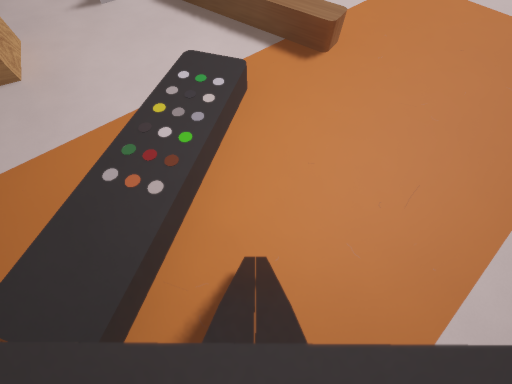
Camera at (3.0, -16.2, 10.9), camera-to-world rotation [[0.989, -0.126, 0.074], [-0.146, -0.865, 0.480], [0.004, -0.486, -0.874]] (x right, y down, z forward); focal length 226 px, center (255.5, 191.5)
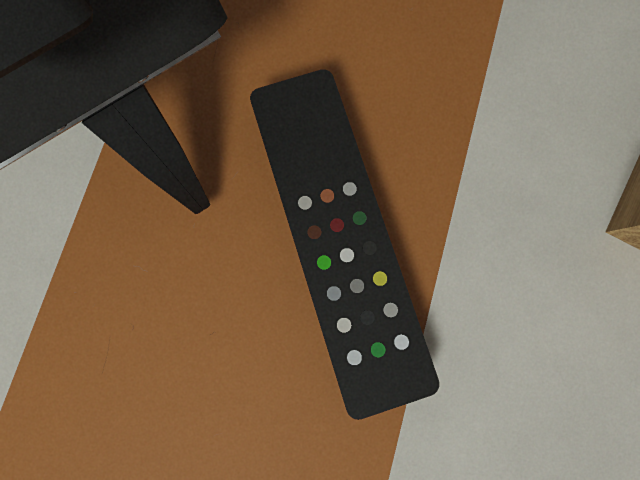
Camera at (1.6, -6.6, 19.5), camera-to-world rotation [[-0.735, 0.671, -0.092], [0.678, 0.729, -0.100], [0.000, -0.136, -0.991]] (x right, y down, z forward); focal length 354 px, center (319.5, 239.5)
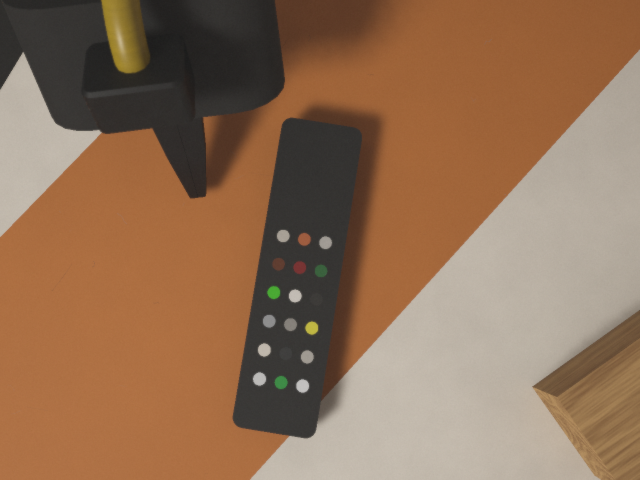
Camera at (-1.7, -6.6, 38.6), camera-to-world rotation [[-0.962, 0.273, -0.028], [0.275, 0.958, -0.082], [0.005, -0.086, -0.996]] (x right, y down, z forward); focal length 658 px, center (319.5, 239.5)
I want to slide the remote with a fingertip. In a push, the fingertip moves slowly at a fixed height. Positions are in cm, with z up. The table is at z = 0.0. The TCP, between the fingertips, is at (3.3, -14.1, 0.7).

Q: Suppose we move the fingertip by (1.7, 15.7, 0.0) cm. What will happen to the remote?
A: It slides along with almost no turn.

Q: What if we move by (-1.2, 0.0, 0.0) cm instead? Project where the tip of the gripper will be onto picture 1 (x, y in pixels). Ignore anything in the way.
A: (228, 266)

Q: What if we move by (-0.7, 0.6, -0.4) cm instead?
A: (237, 252)
